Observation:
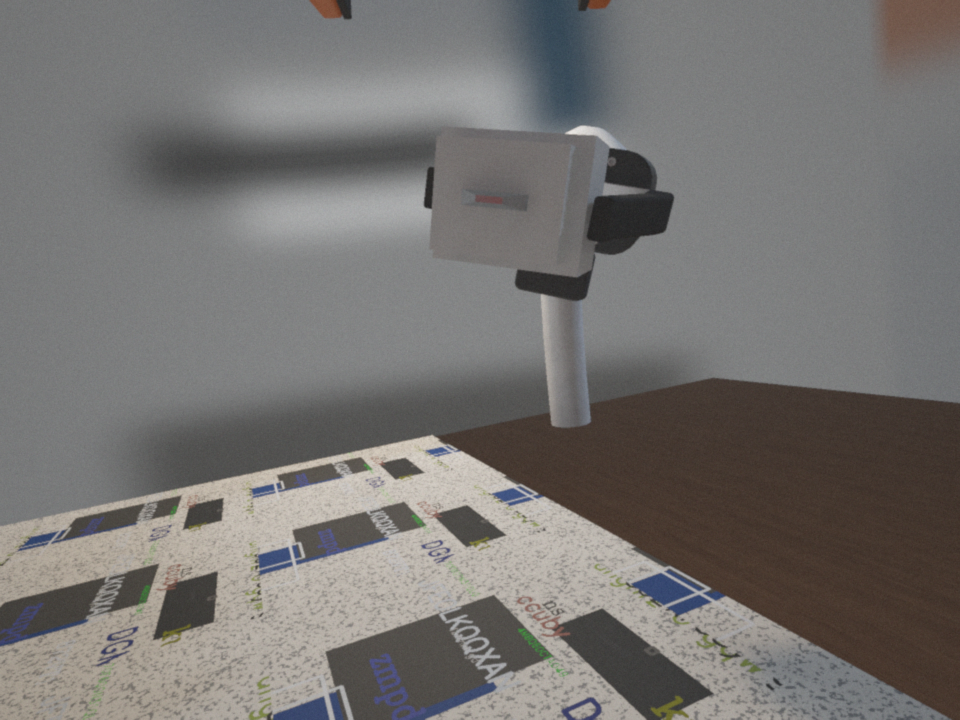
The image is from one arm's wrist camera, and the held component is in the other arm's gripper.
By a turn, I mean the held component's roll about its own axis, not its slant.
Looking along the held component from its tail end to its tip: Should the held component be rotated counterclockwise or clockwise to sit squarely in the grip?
counterclockwise
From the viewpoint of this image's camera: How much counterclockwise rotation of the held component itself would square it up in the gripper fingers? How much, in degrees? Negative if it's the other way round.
-5
